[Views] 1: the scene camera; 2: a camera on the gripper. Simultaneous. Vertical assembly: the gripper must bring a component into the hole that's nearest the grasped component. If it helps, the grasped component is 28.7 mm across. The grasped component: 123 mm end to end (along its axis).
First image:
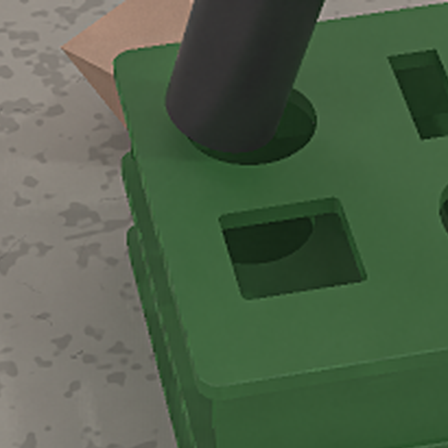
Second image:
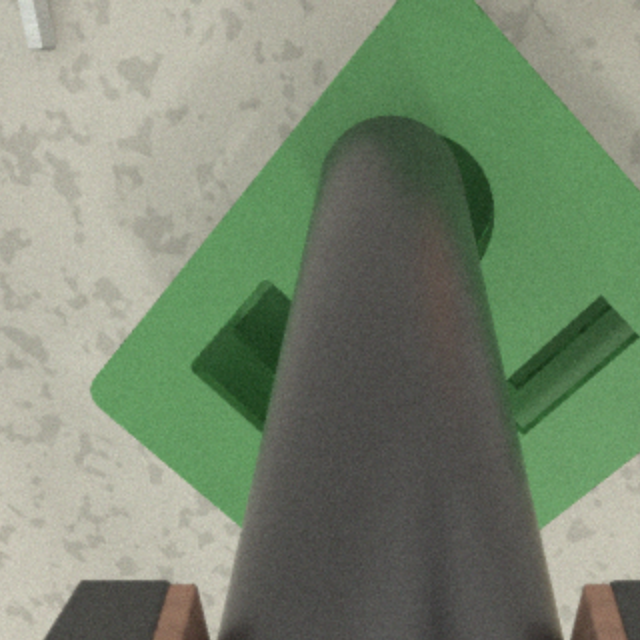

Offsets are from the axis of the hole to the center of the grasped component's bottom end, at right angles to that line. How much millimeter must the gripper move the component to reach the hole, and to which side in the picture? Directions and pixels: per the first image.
7.0 mm to the right
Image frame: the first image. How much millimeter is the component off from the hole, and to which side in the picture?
7.0 mm to the left
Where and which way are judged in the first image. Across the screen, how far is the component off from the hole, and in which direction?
7.0 mm to the left
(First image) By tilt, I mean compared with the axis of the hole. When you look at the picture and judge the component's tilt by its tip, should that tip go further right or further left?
The tip should go further right.
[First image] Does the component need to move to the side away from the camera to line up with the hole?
Yes
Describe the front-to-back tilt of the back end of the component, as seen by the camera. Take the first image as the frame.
Leaning toward the camera
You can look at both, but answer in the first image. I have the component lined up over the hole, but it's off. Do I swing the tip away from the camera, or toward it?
Toward the camera.
